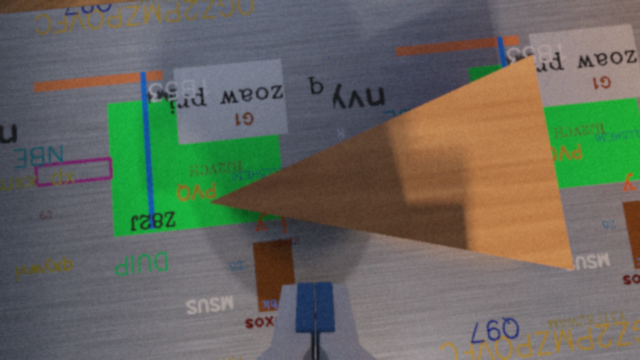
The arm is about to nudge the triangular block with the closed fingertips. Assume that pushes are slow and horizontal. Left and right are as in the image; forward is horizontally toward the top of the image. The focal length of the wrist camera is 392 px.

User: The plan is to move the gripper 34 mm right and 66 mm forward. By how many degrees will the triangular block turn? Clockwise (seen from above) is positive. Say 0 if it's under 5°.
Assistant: 39
